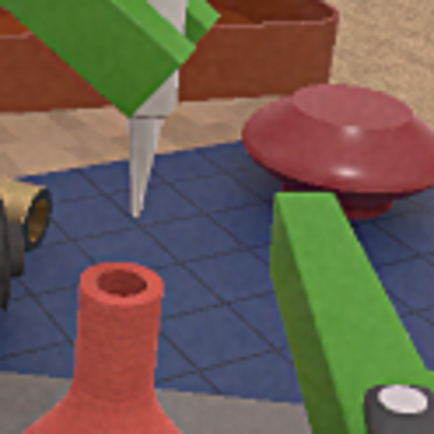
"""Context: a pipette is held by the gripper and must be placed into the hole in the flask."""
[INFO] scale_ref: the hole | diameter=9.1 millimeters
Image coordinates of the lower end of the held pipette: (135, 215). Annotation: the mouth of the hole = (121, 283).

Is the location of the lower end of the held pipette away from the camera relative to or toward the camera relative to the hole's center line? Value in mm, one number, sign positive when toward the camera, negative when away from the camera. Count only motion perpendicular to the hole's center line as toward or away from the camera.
0
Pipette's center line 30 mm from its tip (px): (151, 50)
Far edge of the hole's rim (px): (122, 270)
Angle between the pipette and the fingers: 54.6°
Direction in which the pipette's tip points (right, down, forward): [-0.07, 0.90, 0.44]
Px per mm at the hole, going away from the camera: 2.9
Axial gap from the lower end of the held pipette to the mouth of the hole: 14 mm
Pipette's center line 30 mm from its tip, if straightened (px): (149, 50)
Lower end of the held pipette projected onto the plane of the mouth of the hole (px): (129, 285)
